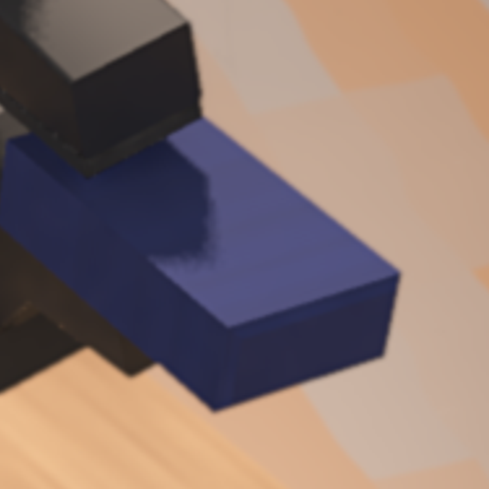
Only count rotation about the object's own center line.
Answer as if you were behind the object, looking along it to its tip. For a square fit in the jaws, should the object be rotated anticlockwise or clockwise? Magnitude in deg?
clockwise, 16.1 degrees

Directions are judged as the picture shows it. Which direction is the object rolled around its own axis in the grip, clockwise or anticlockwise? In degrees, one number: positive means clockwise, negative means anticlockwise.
16.1

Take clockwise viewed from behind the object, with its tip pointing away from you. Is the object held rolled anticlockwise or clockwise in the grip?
anticlockwise
